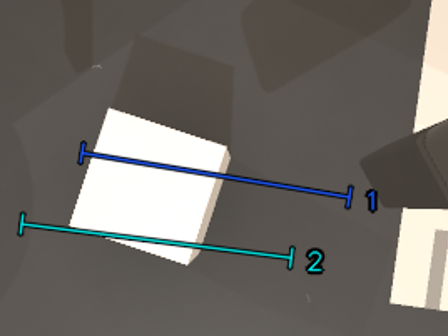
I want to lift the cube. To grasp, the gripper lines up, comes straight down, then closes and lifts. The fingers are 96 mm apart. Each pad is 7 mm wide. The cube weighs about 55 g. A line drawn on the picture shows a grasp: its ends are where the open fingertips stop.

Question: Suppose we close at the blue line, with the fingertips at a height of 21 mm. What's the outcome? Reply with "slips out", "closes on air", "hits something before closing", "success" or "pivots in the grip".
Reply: success
